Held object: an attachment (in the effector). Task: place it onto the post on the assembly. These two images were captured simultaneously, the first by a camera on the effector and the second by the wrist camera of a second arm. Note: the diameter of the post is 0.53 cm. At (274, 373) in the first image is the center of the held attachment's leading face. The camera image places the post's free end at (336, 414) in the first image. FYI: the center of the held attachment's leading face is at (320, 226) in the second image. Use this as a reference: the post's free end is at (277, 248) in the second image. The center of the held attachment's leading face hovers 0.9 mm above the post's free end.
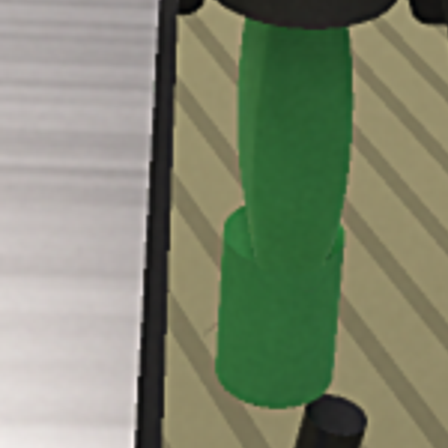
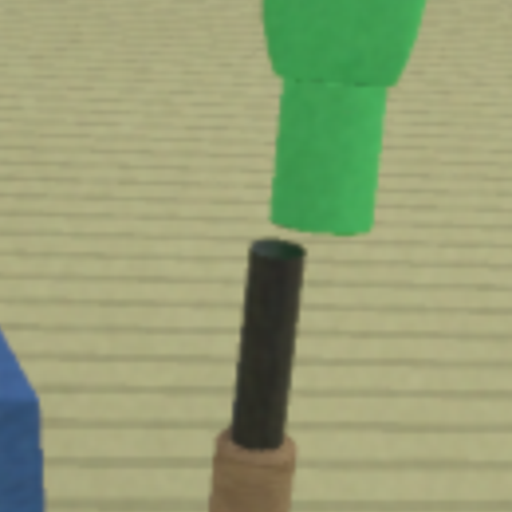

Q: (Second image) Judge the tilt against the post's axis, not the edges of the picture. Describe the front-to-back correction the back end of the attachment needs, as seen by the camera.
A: Leaning toward the camera
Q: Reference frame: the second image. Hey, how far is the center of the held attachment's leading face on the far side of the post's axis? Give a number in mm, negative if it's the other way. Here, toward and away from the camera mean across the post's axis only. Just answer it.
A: 5
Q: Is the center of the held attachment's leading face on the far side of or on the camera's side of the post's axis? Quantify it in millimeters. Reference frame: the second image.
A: Far side, 5 mm
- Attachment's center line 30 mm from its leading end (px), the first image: (297, 55)
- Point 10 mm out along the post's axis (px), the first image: (365, 312)
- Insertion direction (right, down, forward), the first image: [-0.23, 0.92, 0.32]
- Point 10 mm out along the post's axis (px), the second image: (289, 145)
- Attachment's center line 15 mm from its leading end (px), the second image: (336, 68)
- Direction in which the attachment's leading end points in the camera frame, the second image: [-0.08, 0.98, 0.18]
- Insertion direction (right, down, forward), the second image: [-0.07, 0.94, 0.34]
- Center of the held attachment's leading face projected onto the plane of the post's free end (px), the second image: (319, 235)
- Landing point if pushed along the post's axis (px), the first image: (271, 382)
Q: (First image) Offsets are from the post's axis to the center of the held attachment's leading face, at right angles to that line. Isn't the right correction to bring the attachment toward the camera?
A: Yes
